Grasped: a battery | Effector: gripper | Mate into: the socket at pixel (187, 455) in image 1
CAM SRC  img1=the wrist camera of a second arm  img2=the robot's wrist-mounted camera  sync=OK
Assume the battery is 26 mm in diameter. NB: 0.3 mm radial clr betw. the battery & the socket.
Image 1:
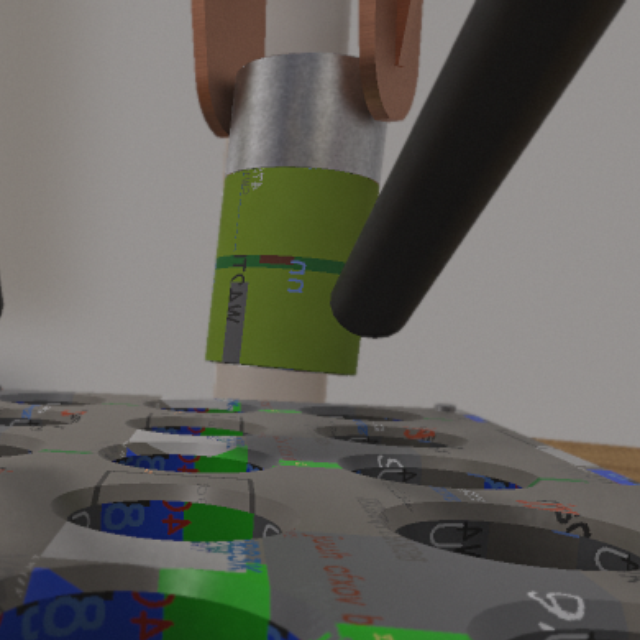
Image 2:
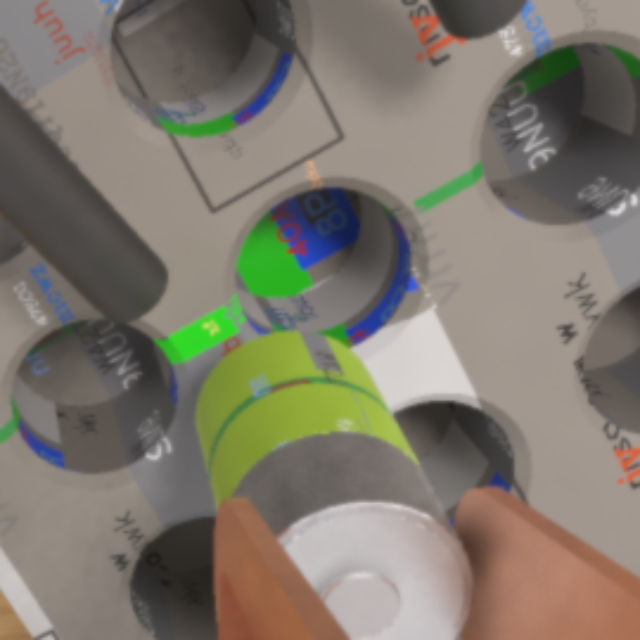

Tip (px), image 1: [278, 369]
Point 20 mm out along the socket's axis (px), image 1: [192, 337]
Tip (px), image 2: [285, 411]
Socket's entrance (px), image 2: [325, 276]
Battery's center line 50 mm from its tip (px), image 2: [358, 601]
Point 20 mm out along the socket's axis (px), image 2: [359, 317]
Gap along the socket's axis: 14.6 mm
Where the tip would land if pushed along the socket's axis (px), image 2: [266, 377]
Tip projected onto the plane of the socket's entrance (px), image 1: [274, 451]

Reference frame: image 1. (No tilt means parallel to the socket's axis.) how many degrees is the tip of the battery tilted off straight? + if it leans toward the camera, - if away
+3°

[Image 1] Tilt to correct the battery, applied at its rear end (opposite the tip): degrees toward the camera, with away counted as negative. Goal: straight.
3°

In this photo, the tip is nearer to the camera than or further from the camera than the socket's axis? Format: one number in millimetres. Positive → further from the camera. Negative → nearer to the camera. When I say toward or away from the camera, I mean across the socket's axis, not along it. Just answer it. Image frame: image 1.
10.1

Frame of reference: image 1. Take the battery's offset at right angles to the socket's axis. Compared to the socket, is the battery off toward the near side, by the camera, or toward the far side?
Toward the far side, 10.1 mm.

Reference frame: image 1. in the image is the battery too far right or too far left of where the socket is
too far right

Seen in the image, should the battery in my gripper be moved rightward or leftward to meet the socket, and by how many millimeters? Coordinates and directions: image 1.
Leftward, 14.7 mm

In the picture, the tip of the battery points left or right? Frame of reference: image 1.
left

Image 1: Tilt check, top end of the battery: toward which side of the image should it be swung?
Left
